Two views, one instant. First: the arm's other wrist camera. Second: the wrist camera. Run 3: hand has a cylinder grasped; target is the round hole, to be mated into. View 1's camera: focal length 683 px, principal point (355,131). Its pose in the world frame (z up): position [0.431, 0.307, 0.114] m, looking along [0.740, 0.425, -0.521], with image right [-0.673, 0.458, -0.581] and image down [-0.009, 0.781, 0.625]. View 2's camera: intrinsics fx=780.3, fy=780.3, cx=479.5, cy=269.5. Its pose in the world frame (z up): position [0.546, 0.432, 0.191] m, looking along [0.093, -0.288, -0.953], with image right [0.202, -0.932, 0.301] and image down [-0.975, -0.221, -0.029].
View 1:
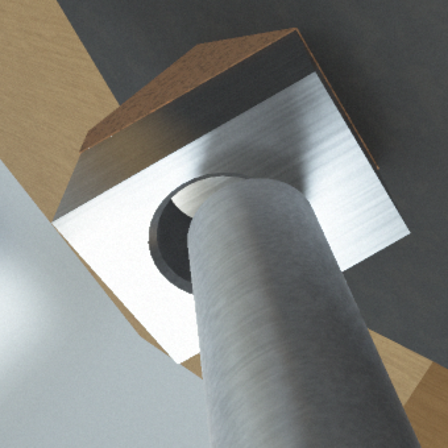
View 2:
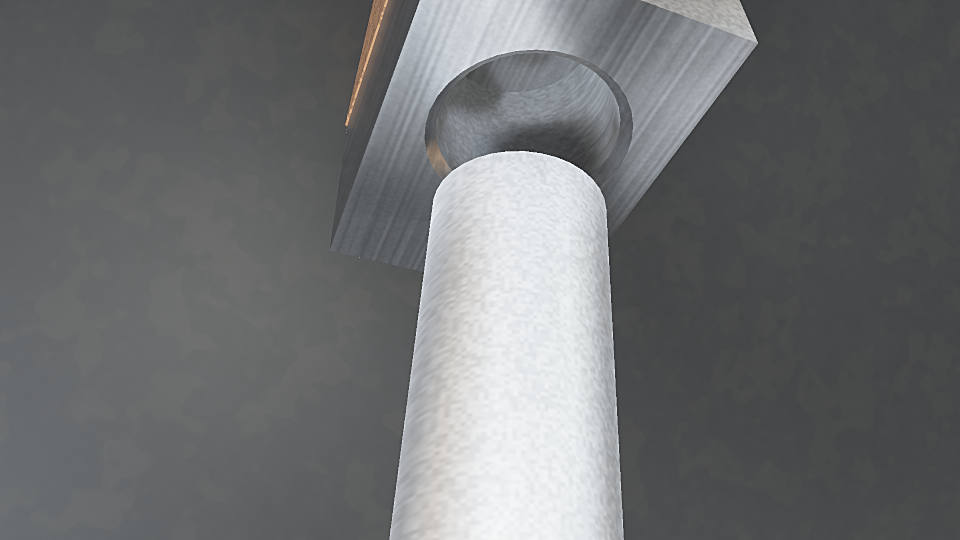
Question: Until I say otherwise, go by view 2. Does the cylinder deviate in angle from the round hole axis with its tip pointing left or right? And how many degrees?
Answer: Right, 5°
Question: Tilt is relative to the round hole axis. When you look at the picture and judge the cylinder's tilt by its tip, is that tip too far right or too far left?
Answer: The tip is too far right.
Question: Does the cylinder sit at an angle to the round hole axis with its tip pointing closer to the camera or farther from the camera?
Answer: Closer
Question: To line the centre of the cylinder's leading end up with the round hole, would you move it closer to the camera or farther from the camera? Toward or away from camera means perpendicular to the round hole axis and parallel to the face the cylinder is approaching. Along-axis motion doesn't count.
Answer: Closer
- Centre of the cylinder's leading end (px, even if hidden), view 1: (252,231)
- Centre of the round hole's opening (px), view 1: (223,238)
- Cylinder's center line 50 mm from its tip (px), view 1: (292,374)
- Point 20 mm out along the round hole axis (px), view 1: (225,283)
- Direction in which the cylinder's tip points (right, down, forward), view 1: [-0.28, -0.39, 0.88]
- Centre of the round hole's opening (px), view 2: (528,139)
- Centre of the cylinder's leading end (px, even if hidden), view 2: (519,206)
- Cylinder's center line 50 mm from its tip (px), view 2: (509,461)
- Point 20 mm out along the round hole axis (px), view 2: (535,218)
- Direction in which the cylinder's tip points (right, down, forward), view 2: [0.06, -0.79, 0.61]
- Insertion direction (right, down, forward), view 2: [-0.02, -0.76, 0.65]
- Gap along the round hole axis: 8 mm
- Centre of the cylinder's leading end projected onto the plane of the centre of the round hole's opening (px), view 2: (516,176)
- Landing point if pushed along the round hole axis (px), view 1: (251,215)
